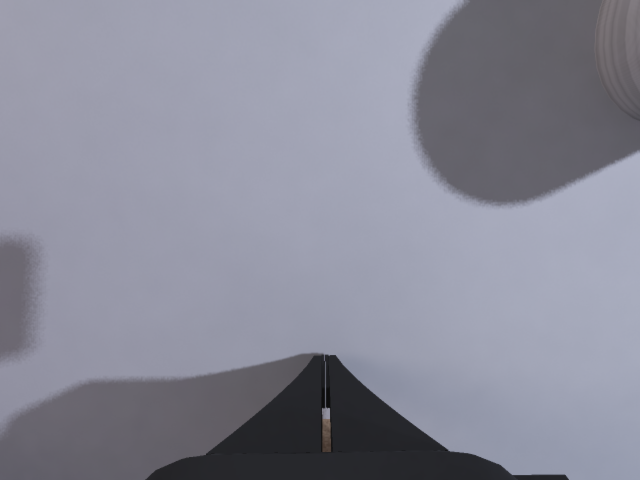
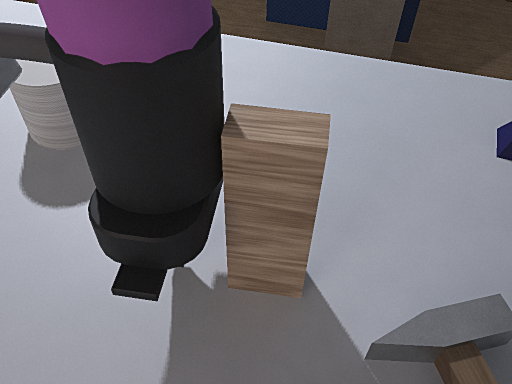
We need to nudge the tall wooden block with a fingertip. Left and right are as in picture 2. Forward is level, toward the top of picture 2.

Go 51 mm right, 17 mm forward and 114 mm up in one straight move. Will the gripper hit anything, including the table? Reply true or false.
true
